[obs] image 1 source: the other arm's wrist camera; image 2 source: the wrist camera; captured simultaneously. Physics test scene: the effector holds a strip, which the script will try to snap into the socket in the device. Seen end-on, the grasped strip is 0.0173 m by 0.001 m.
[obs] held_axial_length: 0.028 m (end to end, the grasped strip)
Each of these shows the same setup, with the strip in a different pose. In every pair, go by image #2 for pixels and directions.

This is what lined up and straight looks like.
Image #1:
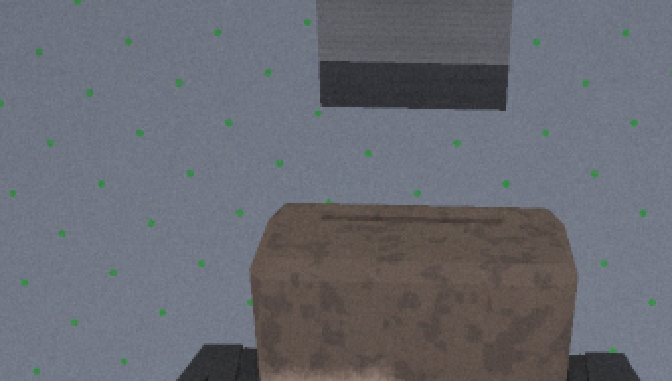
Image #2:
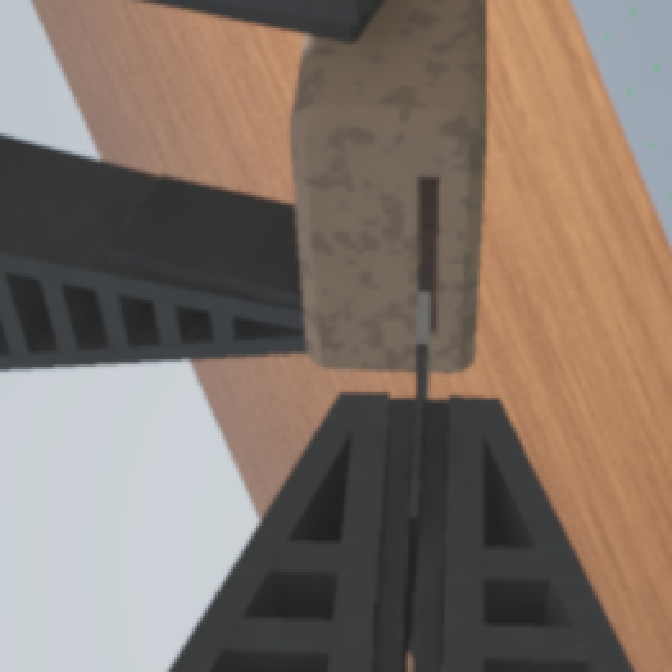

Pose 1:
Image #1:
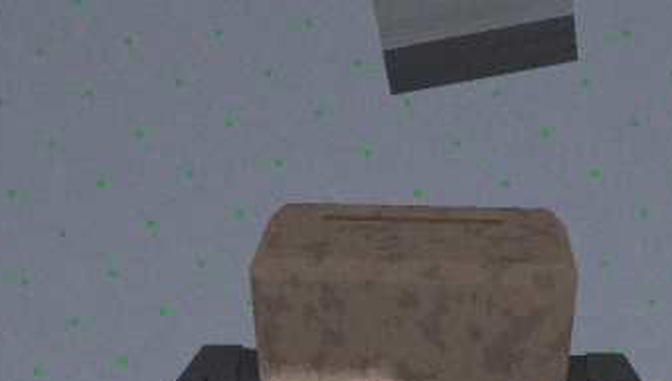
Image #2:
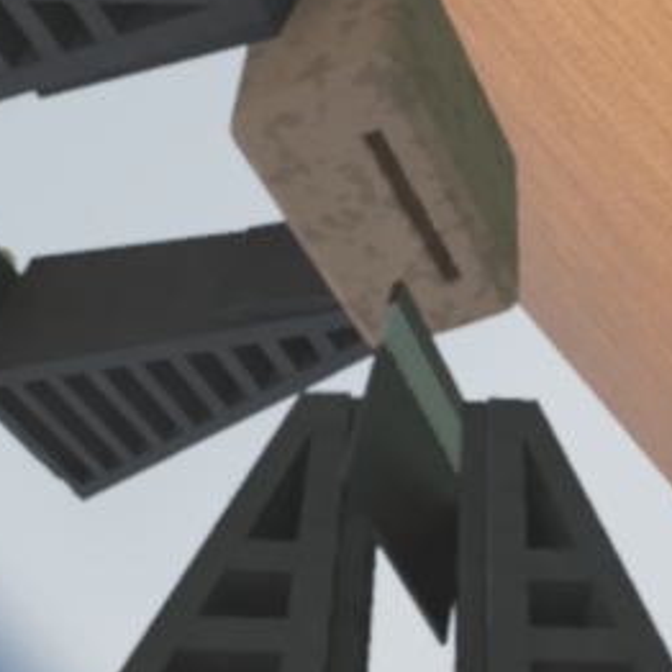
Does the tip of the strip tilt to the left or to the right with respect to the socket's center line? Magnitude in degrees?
6° right
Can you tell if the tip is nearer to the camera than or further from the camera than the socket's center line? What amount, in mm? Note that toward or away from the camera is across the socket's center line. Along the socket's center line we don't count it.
6 mm further
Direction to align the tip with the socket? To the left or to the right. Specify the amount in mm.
3 mm left
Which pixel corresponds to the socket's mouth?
x=415, y=212
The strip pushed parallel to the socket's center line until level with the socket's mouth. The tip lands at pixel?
x=443, y=263
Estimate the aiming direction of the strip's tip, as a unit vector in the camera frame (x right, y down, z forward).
[0.10, -0.66, 0.74]
